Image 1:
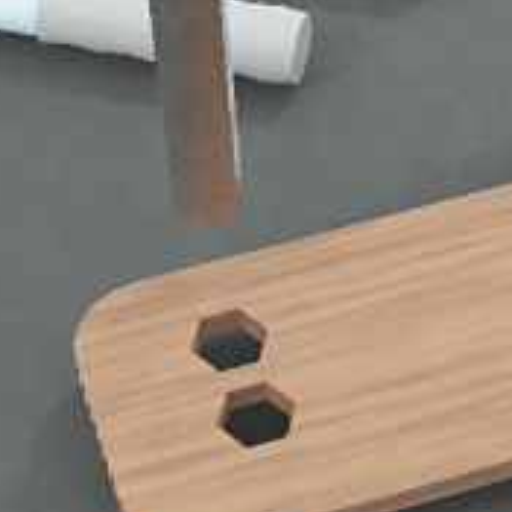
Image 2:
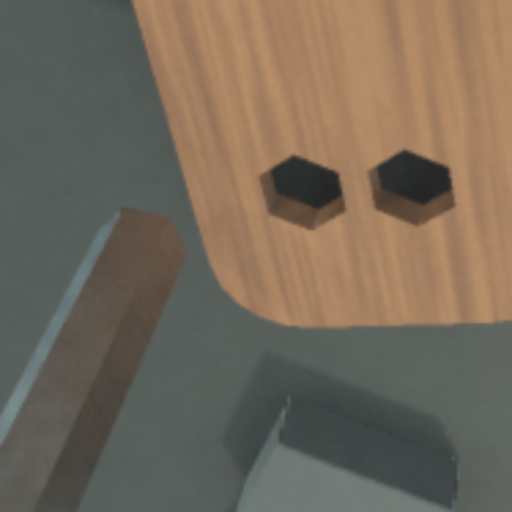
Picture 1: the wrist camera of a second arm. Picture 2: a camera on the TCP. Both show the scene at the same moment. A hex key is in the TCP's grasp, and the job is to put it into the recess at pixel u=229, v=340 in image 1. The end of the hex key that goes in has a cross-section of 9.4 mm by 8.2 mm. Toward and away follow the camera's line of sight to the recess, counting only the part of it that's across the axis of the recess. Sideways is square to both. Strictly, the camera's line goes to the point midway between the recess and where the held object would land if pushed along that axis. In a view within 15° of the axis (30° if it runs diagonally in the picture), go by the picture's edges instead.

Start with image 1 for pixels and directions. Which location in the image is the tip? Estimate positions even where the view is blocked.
(208, 202)
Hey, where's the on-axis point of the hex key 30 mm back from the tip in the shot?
(191, 35)
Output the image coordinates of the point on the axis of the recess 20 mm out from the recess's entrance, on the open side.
(219, 239)
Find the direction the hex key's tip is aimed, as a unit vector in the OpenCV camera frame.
[0.02, 0.59, 0.81]
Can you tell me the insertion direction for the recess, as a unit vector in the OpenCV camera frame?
[0.02, 0.59, 0.81]
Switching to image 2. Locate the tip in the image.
(144, 238)
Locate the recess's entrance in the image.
(302, 193)
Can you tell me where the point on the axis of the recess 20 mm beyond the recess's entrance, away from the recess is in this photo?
(261, 315)
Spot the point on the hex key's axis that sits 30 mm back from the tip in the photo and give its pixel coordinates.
(41, 454)
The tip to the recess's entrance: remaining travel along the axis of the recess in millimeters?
9.8 mm
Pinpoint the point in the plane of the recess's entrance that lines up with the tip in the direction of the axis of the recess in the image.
(171, 183)
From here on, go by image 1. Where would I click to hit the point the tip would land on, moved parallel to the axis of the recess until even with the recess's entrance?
(214, 251)
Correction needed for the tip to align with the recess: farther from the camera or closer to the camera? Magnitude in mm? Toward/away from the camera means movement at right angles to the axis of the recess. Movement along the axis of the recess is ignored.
closer, 14.6 mm
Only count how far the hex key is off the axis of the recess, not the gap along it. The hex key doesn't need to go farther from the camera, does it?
No, it doesn't.
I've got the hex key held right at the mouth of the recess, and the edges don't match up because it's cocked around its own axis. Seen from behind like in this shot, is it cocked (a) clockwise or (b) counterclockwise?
b
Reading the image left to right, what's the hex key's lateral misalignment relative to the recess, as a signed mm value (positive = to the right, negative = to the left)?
-0.8 mm
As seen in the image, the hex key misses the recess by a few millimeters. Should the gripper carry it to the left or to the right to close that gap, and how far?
To the right, 0.8 mm
